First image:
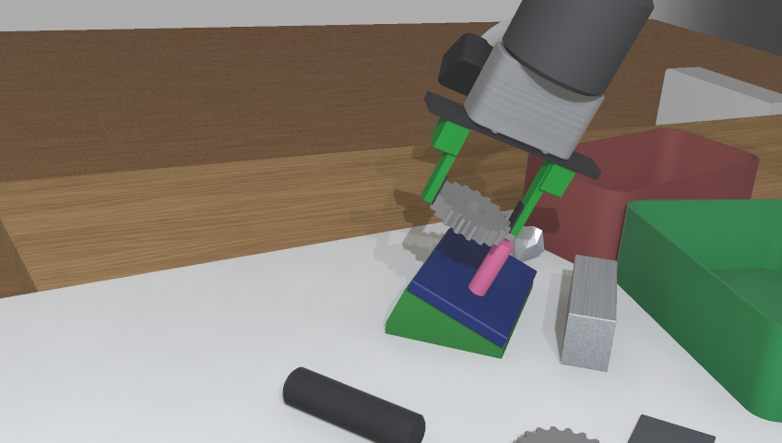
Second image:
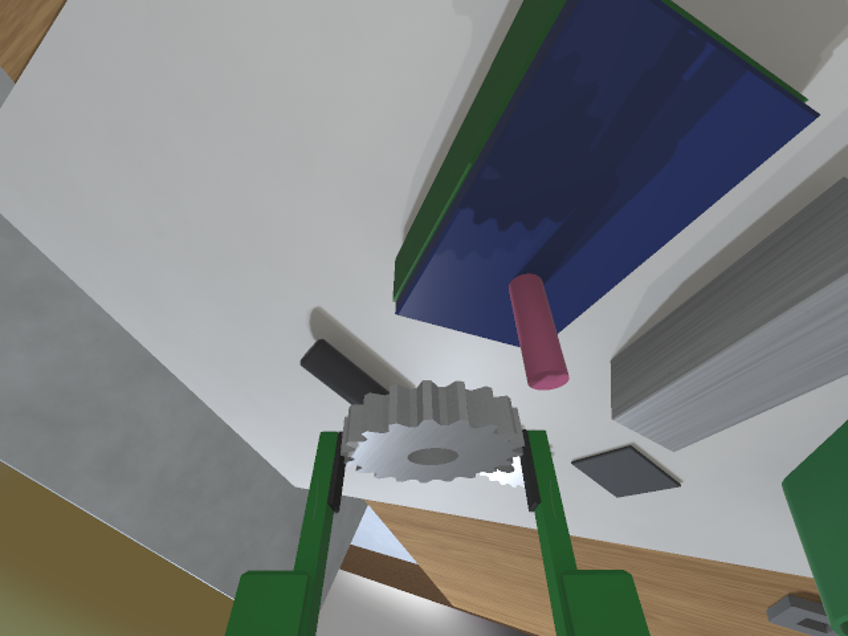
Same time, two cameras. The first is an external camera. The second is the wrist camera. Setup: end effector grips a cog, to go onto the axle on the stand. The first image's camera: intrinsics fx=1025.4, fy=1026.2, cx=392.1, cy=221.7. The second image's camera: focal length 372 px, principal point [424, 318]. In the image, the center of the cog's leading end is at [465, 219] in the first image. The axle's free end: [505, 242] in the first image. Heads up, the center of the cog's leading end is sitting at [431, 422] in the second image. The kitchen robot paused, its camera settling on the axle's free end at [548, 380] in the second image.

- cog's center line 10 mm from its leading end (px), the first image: [473, 207]
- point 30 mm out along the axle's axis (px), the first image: [528, 205]
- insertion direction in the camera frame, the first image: [-0.44, 0.79, 0.43]
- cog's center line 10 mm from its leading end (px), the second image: [432, 455]
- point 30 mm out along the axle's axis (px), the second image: [573, 485]
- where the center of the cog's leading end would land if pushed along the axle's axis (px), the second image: [430, 395]
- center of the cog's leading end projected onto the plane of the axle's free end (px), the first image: [459, 231]
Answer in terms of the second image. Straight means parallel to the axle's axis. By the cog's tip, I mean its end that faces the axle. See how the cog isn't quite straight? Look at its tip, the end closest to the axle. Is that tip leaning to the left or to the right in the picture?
Left
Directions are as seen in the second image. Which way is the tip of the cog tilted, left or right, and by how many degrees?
Left, 2 degrees
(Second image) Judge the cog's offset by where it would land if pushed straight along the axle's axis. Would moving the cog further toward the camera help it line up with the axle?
Yes
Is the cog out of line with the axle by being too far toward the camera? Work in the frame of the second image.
No
